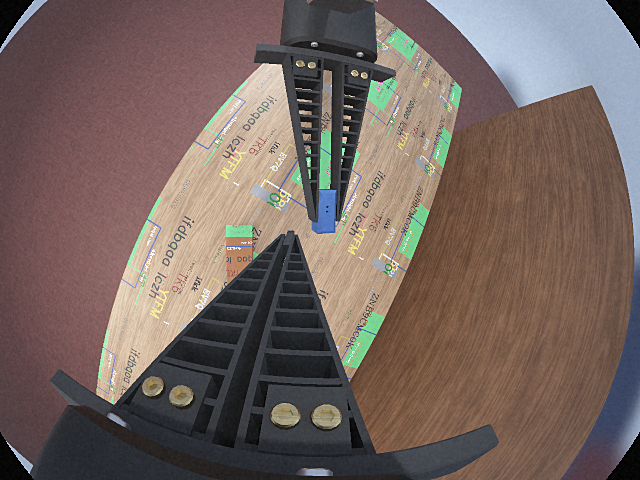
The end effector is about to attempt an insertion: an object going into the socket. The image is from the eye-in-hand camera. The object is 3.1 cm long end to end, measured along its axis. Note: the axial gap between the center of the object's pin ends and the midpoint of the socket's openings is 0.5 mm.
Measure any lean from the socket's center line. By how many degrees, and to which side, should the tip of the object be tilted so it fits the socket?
19° to the left

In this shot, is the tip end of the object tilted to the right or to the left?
It's tilted to the right.

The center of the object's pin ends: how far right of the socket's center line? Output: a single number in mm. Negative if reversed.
-26.2

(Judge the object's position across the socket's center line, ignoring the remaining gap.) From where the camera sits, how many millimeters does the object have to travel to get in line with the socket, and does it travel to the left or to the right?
26.2 mm, to the right

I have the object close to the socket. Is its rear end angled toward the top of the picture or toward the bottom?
Bottom

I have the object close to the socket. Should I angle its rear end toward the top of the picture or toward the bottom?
Top

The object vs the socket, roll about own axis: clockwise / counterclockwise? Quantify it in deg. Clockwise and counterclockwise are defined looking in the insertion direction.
Hard to tell from this view: somewhere between 23° clockwise and 14° counterclockwise. A closer look or another angle would help.

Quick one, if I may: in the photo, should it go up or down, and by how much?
Up, 14.7 mm

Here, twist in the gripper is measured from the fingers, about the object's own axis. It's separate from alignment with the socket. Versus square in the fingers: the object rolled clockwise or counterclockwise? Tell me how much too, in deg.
Hard to tell from this view: somewhere between 22° clockwise and 15° counterclockwise. A closer look or another angle would help.
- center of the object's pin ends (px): (292, 232)
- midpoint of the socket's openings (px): (327, 209)
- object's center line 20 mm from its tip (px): (289, 243)
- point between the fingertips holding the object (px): (289, 244)
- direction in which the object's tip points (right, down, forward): [-0.01, -0.37, 0.93]
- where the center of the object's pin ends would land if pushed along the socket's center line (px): (292, 232)
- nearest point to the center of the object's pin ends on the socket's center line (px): (327, 209)
